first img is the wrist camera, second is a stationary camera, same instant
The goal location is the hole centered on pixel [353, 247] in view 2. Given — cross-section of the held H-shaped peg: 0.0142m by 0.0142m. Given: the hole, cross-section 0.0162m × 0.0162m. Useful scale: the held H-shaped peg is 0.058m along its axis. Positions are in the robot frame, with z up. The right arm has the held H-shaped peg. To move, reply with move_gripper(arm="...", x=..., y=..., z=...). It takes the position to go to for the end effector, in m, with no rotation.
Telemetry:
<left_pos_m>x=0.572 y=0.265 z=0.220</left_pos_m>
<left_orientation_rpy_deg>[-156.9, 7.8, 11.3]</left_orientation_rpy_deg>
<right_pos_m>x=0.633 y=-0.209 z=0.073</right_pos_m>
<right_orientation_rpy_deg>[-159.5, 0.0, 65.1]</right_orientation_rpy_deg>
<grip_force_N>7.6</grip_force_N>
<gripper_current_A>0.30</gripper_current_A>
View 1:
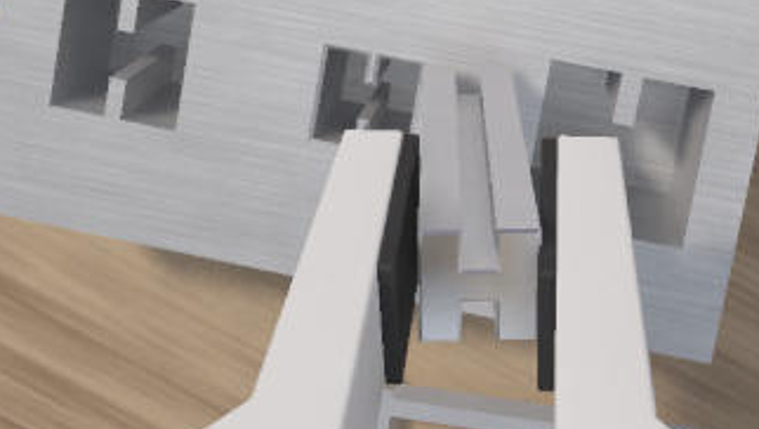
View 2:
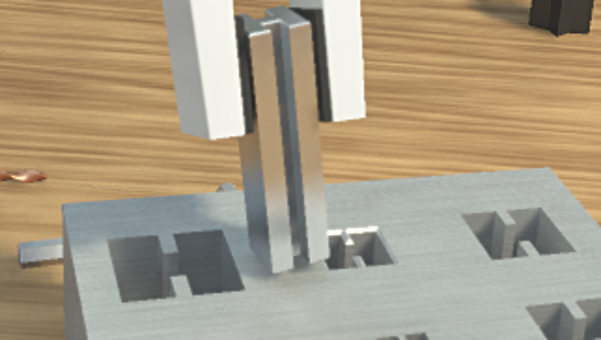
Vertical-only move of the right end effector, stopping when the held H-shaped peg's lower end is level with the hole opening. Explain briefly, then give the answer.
Now at x=0.633 y=-0.209 z=0.073
Move by x=0.000 y=0.000 z=-0.002
x: 0.633 + 0.000 = 0.633
y: -0.209 + 0.000 = -0.209
z: 0.073 - 0.002 = 0.071
Answer: move_gripper(arm="right", x=0.633, y=-0.209, z=0.071)
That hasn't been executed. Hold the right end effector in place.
move_gripper(arm="right", x=0.633, y=-0.209, z=0.073)
